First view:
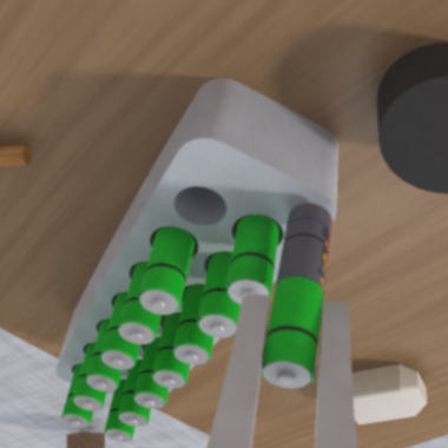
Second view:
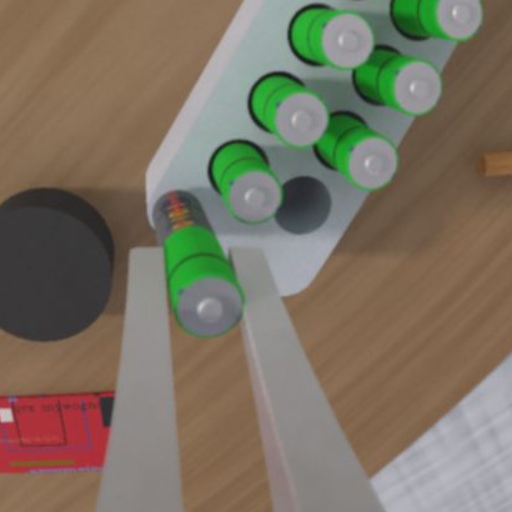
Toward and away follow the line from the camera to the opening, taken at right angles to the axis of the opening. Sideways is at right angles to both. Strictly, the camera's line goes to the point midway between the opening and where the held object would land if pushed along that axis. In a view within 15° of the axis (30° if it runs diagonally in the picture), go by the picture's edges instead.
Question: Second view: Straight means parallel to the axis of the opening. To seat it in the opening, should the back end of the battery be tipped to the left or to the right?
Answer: left
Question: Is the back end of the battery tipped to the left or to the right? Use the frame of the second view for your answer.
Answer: right
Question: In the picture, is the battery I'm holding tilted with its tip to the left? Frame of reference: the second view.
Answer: Yes
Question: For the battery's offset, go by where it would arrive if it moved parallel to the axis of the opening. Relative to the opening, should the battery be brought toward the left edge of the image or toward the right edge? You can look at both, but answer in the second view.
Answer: It should be brought toward the right edge.
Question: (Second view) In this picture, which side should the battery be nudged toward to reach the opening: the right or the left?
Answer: It should be nudged toward the right.
